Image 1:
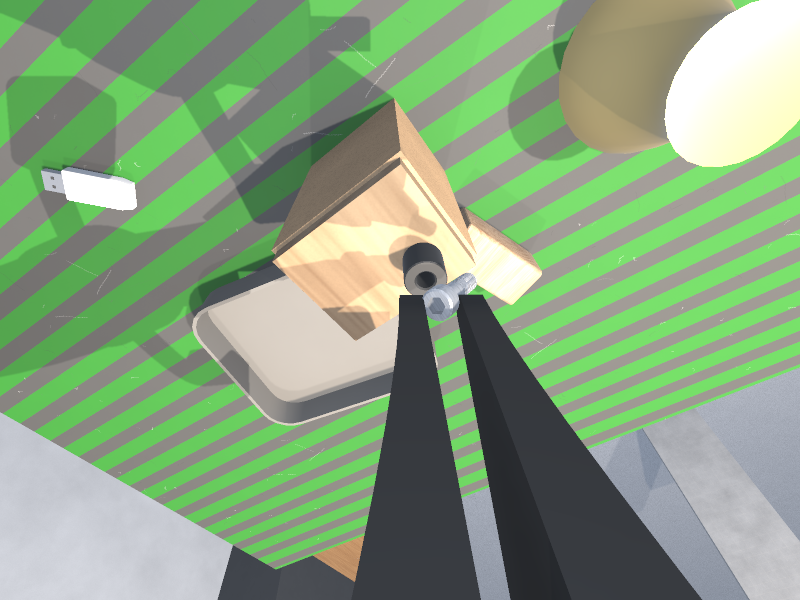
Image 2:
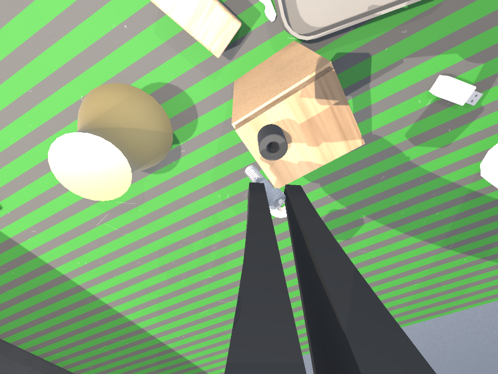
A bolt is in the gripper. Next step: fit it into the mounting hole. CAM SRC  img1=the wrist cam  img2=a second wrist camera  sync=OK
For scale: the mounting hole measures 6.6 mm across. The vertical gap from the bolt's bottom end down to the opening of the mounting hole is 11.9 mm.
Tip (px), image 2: x=249, y=169
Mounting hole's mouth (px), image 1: x=425, y=280
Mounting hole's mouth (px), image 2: x=273, y=148

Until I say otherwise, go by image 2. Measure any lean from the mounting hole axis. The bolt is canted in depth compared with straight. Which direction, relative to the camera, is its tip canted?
Toward the camera

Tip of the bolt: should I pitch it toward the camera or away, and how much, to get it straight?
Away, 21°
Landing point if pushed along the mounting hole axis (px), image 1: x=462, y=263
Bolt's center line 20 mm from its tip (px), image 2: x=272, y=196
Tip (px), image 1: x=468, y=281
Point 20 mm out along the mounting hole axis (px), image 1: x=431, y=314

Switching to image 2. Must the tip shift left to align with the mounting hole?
No

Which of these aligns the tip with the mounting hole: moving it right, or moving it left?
Right
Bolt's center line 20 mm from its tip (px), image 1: x=442, y=300

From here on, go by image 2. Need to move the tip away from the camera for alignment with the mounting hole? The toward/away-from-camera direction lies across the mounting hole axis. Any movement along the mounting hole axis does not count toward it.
No
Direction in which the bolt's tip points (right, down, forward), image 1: [0.49, -0.31, 0.82]
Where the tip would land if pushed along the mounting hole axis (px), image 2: x=248, y=158

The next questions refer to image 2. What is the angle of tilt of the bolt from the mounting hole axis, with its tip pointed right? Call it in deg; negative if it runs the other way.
-27

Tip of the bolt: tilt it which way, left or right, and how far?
27° to the right

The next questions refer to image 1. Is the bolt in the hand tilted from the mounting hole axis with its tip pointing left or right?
Right

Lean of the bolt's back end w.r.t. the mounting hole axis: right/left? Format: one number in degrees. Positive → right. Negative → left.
-27

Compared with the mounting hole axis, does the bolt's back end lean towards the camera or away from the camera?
Towards

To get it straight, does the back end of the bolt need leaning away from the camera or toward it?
Away from the camera
